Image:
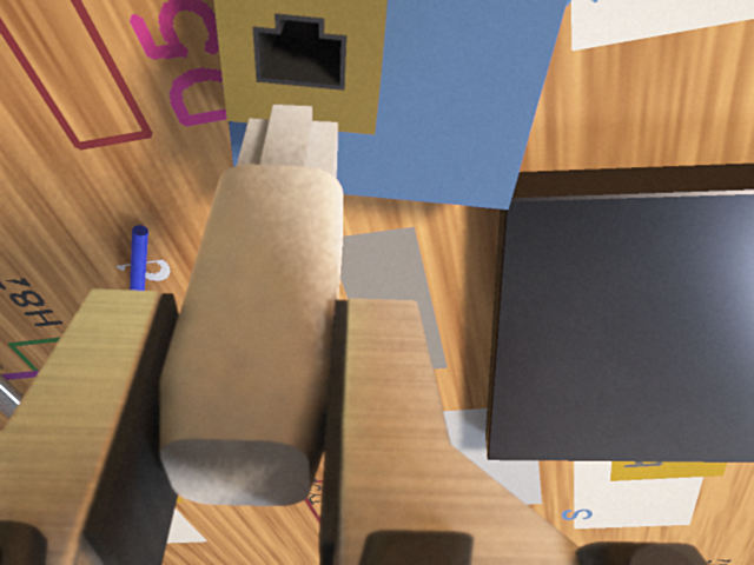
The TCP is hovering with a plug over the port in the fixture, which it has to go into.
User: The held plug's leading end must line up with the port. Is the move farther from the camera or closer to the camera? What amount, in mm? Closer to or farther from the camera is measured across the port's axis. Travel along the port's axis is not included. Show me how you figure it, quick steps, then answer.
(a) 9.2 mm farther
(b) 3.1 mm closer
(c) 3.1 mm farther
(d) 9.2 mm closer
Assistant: Tip at (294, 140), port at (300, 59)
Gap along the axis ≈ 16.1 mm
Pushed straight in, it lands at (310, 82)
Its miss has a component of 18.8 px farther from the camera
Scale that way ≈ 6.01 px/mm
Offset = 18.8 / 6.01 = 3.1 mm
Answer: b
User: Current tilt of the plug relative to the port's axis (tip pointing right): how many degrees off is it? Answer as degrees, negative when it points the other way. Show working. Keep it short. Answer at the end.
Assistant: Tip at (294, 140)
30 mm back along its center line: (267, 304)
If it were straight, that would be at (251, 302)
The difference has a component of 15.9 px right
At about 9.85 px/mm, that's 15.9 / 9.85 = 1.6 mm
Its back end leans asin(1.6 / 30) = 3° that way, so its tip points left
Answer: -3
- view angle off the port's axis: 28°
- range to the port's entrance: 10.1 cm
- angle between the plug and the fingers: 0°
